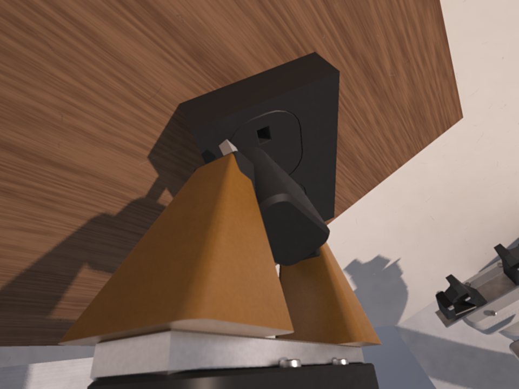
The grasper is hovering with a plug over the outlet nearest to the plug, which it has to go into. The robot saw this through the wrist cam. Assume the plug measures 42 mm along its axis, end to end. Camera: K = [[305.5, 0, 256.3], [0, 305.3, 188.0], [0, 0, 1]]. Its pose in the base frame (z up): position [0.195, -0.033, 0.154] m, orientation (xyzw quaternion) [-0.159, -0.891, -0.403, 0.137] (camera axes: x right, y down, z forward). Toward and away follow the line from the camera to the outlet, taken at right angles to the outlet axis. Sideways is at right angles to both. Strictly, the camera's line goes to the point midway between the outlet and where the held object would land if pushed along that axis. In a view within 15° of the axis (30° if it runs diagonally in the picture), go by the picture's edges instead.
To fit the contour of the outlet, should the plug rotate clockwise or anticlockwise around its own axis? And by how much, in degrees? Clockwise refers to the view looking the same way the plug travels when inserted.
clockwise, 24 degrees

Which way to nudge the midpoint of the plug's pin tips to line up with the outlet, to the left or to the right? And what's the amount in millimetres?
right, 10.6 mm

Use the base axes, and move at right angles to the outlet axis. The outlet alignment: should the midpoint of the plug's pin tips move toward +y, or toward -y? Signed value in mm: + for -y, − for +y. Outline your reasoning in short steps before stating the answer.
Move to the right ≈ 10.6 mm, along [-0.98, -0.22, 0.00]
Move away from the viewer ≈ 11.8 mm, along [-0.22, 0.98, 0.00]
y: 10.6 × -0.22 + 11.8 × 0.98 = 9.2 mm
Answer: -9.2

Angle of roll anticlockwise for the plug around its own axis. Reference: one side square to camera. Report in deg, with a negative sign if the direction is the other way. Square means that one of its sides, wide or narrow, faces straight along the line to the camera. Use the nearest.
15

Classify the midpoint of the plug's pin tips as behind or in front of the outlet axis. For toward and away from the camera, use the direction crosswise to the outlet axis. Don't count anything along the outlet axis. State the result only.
in front

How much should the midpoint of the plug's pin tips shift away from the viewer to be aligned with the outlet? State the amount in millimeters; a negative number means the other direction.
11.8

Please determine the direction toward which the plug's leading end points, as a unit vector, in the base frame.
[0.00, 0.00, -1.00]

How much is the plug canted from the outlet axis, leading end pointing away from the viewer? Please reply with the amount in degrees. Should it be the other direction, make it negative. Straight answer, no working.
0

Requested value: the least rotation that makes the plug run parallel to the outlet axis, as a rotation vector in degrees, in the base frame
[0, 0, 0]
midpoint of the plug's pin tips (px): [242, 159]
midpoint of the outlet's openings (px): [267, 153]
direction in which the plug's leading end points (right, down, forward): [-0.37, -0.68, 0.64]

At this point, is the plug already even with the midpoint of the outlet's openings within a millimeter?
no
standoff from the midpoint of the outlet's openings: 6.8 mm
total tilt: 0 degrees
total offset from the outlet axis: 15.9 mm
